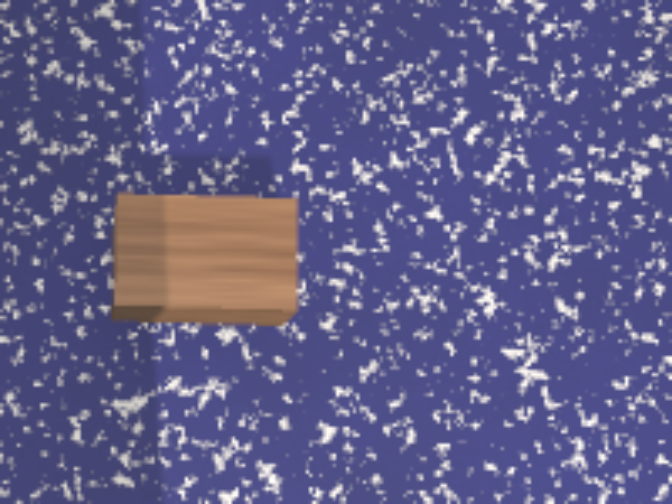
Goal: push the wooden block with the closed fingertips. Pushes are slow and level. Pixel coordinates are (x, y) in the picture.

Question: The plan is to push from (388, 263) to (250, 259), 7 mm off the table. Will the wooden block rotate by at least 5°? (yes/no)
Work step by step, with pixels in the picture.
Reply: In the picture, it goes mostly left.
The center of mass is at (202, 261).
The push's line passes through the center of mass.
Pushing left, through the center of mass, slides it with almost no turn.
Answer: no
